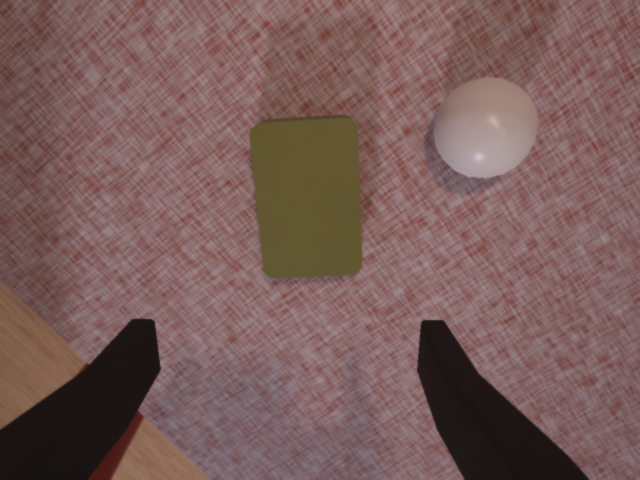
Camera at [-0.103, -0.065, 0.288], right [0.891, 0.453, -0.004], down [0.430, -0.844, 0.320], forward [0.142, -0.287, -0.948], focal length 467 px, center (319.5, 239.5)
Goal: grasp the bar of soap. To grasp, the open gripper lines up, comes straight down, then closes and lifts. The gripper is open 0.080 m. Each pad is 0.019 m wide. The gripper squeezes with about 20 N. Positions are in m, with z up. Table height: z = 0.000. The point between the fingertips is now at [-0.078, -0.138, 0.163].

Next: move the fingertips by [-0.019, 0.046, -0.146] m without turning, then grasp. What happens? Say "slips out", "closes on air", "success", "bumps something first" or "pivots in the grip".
success

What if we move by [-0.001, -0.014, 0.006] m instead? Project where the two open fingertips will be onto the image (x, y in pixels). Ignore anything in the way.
[131, 391] and [394, 392]

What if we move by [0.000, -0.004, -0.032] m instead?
[183, 308] and [397, 309]
